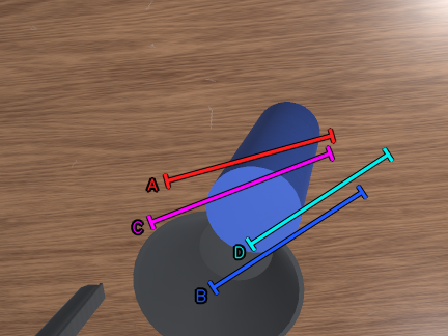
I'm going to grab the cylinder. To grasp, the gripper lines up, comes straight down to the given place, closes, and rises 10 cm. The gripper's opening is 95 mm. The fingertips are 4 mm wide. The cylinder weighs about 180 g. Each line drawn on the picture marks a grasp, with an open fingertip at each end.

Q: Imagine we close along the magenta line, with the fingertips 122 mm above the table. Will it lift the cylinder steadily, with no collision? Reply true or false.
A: false
